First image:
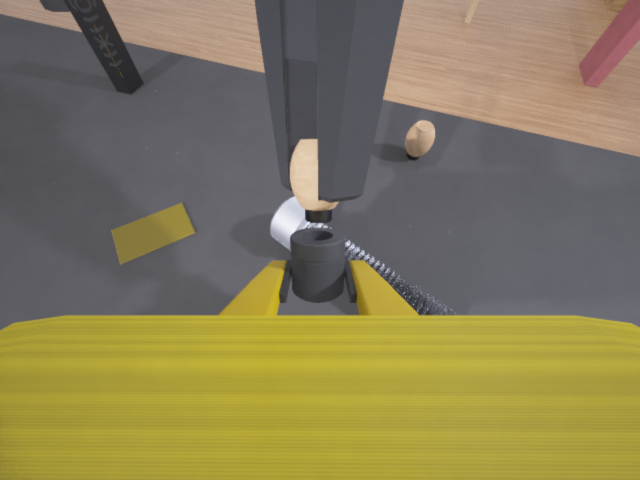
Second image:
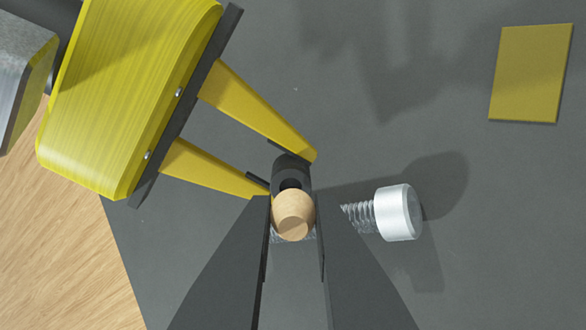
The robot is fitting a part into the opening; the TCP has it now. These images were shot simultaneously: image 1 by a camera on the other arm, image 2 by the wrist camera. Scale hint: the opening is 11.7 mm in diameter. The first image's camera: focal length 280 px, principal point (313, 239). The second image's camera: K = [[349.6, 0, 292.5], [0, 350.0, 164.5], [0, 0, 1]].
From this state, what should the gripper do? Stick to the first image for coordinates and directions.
Shift the part 2 mm toward the viewer. Then push it straight in.

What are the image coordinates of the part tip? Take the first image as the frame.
(318, 219)

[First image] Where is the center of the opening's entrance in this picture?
(317, 235)

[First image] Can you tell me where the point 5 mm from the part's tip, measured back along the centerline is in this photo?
(318, 207)

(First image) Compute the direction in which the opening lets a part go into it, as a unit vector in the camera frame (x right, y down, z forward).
[0.01, 0.94, 0.34]

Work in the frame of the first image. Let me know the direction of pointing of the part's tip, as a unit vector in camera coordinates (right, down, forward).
[0.01, 0.94, 0.34]

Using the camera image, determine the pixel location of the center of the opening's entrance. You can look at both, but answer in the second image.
(290, 188)

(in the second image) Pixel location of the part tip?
(292, 195)

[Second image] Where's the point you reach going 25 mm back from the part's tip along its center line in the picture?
(292, 223)

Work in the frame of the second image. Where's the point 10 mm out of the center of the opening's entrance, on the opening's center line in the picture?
(290, 197)

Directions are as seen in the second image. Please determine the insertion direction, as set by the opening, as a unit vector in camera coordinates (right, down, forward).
[0.00, -0.40, 0.92]

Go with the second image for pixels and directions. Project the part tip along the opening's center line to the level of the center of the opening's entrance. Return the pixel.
(292, 190)

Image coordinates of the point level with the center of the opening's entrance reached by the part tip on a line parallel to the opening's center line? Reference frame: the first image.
(318, 234)
